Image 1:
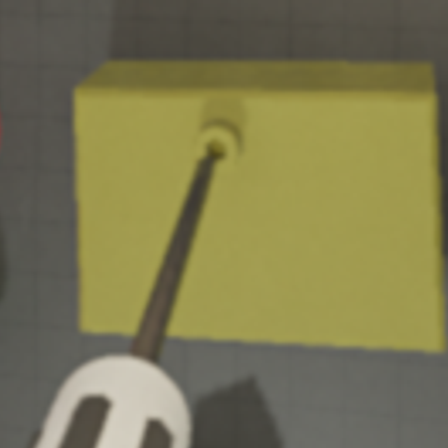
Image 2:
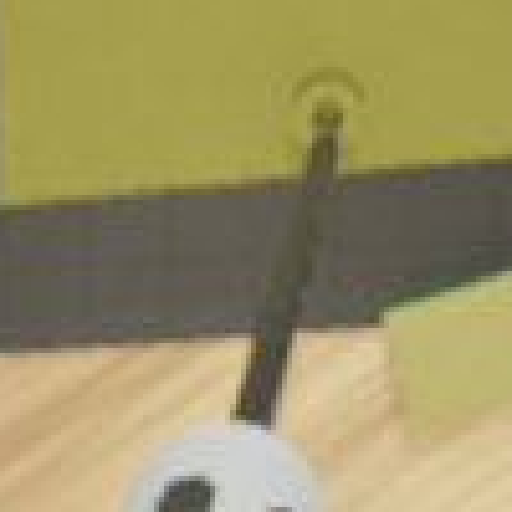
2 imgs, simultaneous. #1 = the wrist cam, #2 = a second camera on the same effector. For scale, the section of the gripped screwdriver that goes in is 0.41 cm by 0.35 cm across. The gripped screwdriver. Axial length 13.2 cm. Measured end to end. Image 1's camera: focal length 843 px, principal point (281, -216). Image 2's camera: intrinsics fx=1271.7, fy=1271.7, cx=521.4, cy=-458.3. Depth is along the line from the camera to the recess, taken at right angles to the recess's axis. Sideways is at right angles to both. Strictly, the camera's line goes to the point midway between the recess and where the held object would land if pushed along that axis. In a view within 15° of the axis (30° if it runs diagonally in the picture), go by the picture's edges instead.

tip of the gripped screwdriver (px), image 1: (207, 164)
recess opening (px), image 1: (215, 151)
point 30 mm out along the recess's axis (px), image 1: (175, 221)
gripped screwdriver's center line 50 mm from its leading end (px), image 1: (154, 322)
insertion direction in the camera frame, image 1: [0.15, 0.03, 0.99]
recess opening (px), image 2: (327, 118)
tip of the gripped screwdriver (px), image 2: (326, 144)
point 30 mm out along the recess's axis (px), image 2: (322, 231)
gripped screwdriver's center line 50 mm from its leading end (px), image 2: (263, 377)
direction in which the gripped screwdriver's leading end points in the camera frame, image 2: [-0.04, 0.05, 1.00]
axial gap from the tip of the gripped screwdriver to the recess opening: 7.2 mm
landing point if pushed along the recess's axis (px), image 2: (327, 120)
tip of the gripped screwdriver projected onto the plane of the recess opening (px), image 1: (215, 149)

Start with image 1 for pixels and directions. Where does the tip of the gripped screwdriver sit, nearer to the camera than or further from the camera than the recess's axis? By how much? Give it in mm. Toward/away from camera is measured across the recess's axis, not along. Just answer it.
nearer, 0.3 mm

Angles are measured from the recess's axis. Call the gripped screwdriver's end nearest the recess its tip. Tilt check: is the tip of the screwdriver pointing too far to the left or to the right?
left

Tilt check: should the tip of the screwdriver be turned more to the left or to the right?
right

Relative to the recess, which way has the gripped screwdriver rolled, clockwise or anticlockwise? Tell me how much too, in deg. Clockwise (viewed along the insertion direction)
Hard to tell from this view: probably between 12° clockwise and 28° anticlockwise. I'd look again from closer, or from another side.

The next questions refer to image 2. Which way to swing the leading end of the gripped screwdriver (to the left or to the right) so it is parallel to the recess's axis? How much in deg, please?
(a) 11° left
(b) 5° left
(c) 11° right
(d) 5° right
b

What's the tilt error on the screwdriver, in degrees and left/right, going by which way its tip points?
5° right
